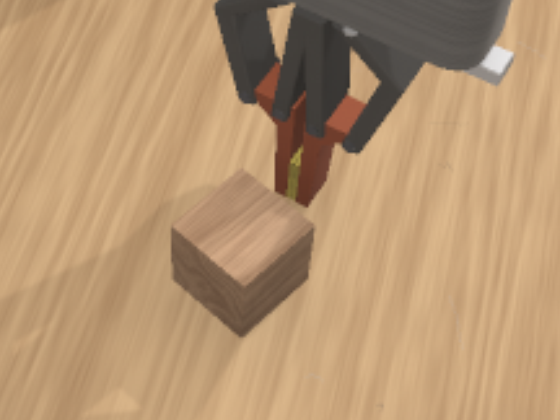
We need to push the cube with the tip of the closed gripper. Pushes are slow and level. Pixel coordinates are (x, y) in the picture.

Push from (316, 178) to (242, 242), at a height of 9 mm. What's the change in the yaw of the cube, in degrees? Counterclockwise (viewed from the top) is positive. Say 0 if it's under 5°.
13
